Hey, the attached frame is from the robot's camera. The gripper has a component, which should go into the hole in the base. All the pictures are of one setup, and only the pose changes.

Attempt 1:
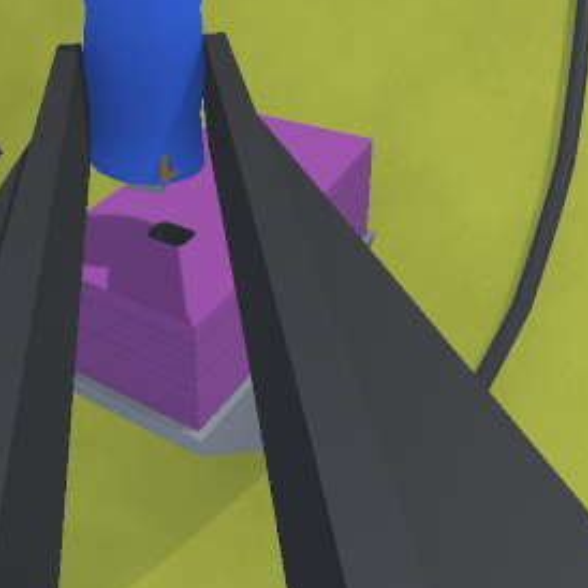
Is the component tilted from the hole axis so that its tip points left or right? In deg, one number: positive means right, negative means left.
-3

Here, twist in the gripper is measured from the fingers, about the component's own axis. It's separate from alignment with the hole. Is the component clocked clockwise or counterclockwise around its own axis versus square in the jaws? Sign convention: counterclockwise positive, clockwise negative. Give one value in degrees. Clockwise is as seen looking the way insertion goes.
-22

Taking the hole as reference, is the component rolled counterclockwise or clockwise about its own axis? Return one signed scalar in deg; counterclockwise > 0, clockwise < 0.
16

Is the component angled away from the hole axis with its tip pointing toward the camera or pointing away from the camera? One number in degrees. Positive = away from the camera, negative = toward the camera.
2

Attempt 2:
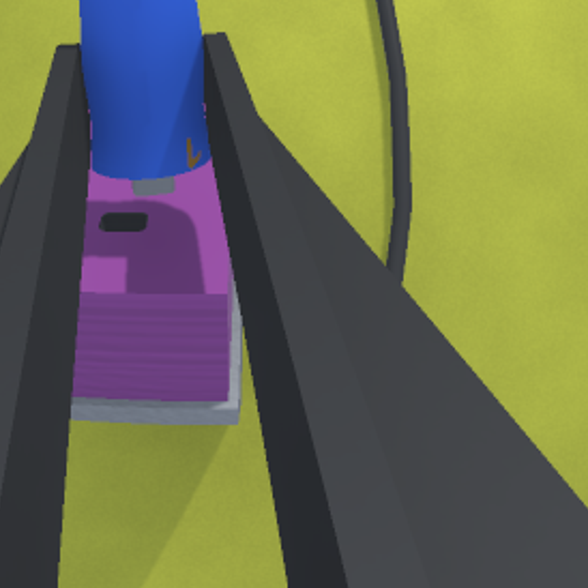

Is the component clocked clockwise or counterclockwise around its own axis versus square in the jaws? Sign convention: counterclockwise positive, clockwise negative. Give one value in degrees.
5

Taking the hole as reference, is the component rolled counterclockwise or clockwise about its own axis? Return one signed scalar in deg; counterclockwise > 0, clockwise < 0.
13

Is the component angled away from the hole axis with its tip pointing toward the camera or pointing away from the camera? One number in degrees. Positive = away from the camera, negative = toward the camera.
-10

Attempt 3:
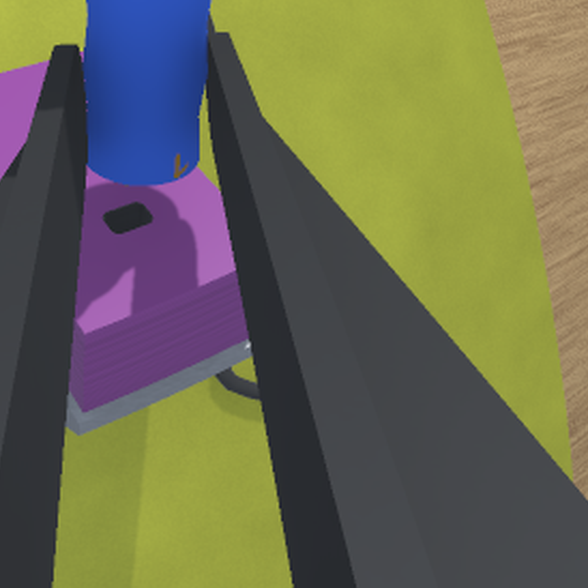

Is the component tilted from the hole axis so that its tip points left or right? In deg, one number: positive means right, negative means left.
1

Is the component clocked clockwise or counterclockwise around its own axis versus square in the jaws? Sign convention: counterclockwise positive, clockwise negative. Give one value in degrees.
-1

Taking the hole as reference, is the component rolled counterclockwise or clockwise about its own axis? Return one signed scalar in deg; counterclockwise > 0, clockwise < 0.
-29

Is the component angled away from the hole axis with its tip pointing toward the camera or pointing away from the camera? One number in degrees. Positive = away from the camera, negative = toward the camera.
-2

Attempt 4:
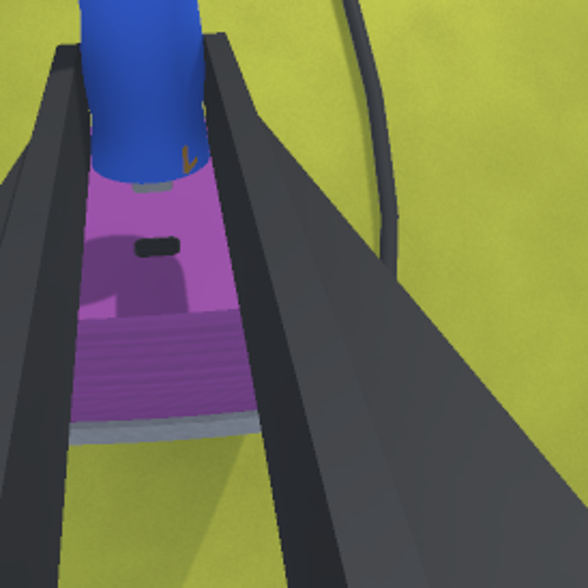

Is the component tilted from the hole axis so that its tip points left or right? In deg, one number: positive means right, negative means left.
0

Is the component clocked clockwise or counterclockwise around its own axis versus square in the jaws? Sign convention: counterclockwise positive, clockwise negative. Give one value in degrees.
0

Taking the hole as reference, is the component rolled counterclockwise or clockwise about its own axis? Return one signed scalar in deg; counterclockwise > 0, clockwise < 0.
0

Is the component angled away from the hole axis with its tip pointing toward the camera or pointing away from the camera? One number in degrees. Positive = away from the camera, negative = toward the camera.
0

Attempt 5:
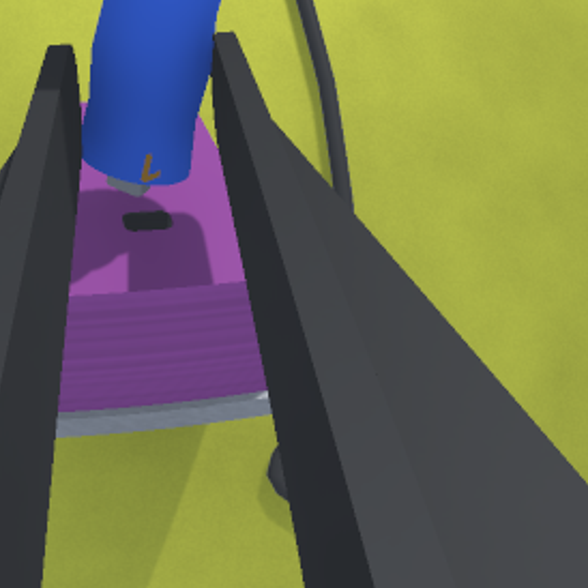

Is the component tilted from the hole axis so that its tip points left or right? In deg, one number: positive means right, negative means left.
-8

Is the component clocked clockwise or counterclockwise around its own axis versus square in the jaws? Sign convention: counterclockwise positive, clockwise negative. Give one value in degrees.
-30

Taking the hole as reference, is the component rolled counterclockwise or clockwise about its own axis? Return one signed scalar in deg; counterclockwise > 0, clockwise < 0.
-38

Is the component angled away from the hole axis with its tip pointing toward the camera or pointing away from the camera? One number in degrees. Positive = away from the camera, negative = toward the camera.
-1

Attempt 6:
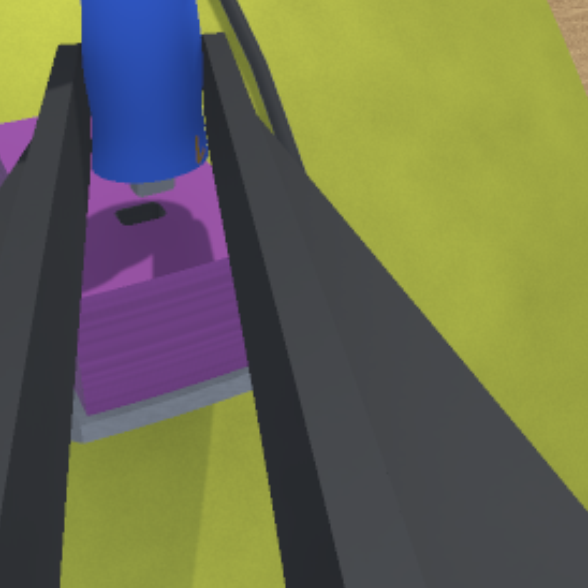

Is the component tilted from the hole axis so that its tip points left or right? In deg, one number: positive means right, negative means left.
0

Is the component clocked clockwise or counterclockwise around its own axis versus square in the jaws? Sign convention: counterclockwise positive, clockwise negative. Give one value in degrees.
22

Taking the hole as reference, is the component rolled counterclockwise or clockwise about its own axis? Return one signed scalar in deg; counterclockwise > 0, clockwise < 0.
2

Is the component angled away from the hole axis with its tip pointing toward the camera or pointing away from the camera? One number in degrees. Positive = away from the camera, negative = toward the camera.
-2

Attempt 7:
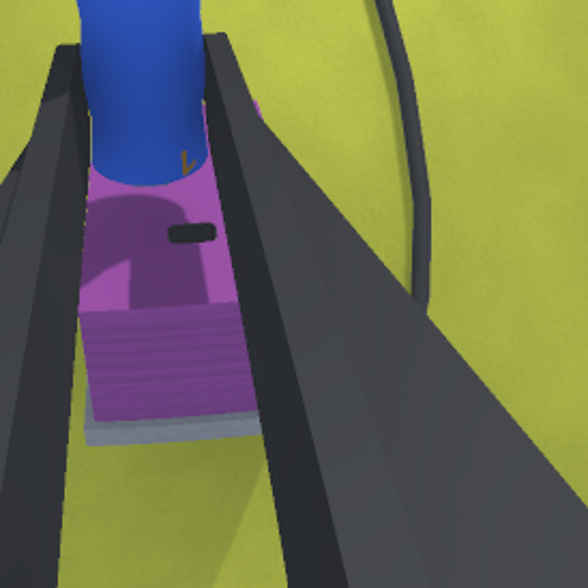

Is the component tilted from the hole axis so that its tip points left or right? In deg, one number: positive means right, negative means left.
-1

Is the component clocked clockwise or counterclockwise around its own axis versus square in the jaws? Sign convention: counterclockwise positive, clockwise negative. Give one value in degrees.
0

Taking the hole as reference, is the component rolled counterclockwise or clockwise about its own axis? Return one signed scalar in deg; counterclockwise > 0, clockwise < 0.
0

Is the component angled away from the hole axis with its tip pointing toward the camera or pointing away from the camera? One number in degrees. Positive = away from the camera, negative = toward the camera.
9

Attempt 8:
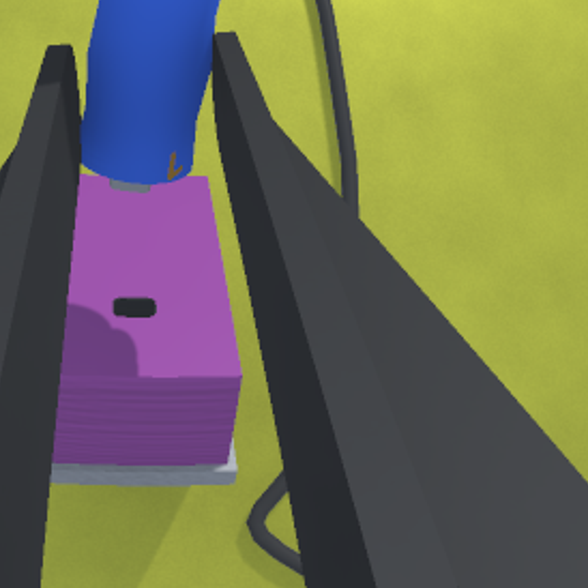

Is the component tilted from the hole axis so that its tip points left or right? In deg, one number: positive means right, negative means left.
-6

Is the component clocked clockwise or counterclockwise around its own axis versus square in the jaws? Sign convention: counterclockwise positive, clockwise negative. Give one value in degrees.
0

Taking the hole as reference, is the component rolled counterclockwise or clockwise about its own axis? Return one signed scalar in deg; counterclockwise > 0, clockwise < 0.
0

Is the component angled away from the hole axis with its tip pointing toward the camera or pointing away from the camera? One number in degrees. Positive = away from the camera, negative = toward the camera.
0
